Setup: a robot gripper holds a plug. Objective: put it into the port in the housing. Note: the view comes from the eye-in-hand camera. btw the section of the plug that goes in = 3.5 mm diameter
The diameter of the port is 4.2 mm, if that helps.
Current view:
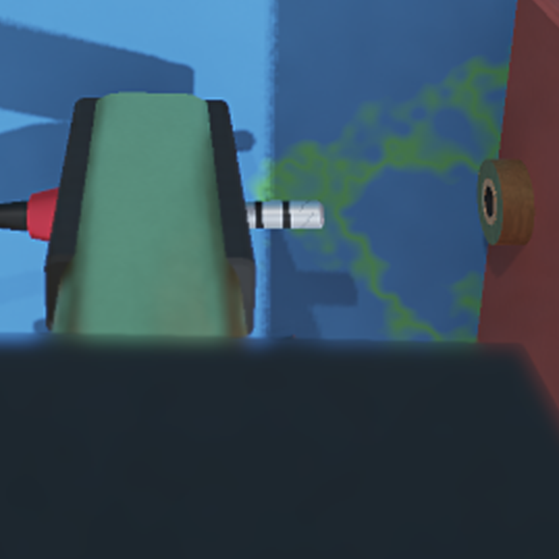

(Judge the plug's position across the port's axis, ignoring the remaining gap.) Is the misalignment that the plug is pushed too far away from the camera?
No

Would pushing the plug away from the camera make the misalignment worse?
No

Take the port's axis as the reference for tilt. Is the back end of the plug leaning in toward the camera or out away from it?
away

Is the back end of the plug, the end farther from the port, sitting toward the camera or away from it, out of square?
Away from it

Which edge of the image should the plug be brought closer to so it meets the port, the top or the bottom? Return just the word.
top

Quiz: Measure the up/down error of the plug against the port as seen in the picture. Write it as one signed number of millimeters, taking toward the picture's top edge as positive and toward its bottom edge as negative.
-1.8 mm
